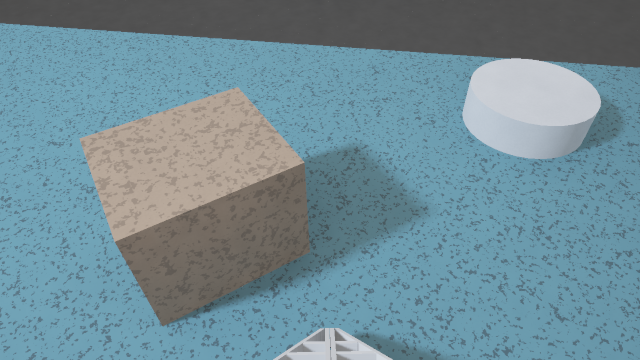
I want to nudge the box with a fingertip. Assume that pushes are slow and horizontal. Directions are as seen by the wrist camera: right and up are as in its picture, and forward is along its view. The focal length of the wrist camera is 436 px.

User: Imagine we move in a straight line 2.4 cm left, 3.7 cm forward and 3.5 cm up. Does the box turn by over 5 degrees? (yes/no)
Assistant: yes

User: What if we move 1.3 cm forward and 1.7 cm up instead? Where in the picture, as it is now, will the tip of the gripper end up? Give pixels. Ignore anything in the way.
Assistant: [328, 280]
